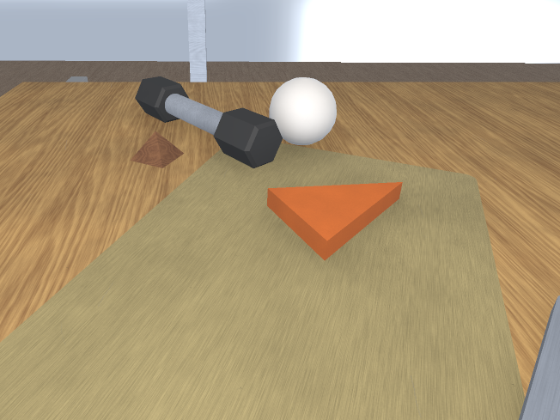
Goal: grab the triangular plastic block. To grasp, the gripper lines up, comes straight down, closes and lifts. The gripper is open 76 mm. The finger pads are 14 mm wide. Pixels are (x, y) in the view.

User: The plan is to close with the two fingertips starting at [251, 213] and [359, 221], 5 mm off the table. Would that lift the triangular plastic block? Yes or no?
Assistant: No
